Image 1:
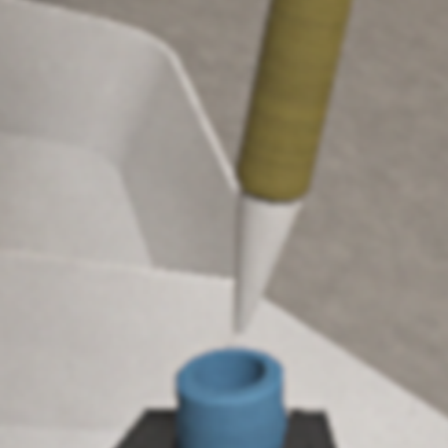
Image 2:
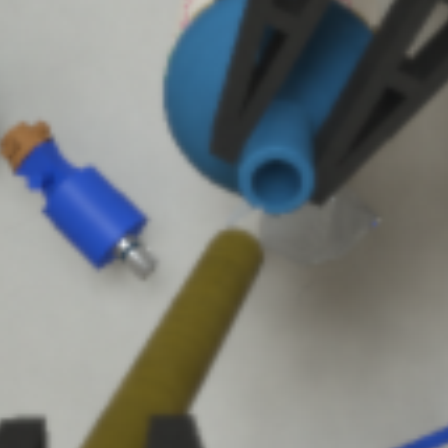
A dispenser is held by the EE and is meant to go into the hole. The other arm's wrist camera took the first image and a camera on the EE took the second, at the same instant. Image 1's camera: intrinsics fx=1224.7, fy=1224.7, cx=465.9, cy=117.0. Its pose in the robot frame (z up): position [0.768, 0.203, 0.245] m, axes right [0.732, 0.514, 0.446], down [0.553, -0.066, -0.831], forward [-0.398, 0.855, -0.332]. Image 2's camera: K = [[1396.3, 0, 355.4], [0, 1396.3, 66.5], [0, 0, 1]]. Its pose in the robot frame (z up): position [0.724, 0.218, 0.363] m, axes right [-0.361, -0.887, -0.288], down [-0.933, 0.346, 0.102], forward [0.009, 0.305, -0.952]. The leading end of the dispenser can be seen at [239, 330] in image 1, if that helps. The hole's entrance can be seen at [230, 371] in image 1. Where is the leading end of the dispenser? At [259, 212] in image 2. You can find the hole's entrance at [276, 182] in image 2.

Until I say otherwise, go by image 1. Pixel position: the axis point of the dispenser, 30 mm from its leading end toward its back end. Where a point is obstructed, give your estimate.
[295, 74]
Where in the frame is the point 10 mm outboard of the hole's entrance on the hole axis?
[227, 285]
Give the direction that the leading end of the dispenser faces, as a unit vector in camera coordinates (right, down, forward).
[-0.25, 0.90, 0.35]
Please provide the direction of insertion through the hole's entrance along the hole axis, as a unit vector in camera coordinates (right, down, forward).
[-0.03, 0.95, 0.31]
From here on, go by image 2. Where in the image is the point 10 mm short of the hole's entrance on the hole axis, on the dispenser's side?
[275, 214]
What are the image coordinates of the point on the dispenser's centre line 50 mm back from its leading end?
[178, 355]
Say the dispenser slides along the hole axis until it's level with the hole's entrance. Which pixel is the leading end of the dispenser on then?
[259, 204]
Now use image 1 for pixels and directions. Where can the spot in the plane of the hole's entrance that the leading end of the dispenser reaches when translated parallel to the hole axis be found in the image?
[239, 350]
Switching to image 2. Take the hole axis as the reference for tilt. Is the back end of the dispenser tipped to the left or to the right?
left
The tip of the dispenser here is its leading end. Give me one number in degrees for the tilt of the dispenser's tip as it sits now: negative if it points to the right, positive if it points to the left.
-10°
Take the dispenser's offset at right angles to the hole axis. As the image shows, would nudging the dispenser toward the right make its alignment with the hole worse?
No
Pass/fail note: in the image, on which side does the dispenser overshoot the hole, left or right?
Left
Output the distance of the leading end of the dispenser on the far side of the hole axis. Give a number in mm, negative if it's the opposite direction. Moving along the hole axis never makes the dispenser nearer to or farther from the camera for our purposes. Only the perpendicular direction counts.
4
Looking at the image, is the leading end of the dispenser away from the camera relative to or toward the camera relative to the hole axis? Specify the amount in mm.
away, 4 mm
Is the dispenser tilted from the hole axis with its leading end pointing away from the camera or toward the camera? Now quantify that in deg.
away, 9 deg
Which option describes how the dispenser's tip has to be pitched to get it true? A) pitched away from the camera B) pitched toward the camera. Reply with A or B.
B
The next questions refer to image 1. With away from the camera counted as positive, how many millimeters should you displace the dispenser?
-4 mm
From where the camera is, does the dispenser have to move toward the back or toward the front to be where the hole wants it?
front
